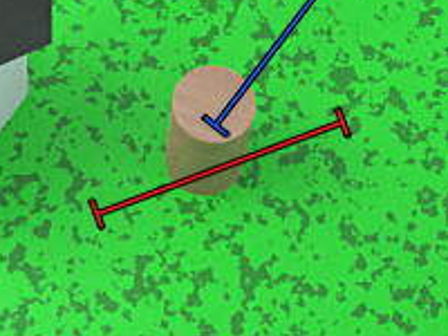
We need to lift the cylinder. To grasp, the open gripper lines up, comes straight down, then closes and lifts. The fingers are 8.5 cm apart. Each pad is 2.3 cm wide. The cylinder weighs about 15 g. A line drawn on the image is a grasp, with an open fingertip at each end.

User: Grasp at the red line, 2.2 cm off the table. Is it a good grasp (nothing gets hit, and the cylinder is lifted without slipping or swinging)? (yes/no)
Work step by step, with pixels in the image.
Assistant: Open fingertips: (96, 214) and (342, 122)
Way in: clear.
The fingers overlap it by 2.5 cm from their tips.
Width at the pads: 2.5 cm
Once gripped, the pads press on it head-on.
Weight: about 15 g
Center of mass: (208, 132), 0.8 cm horizontally from the middle of where it's gripped
The pads can hold that.
Answer: yes
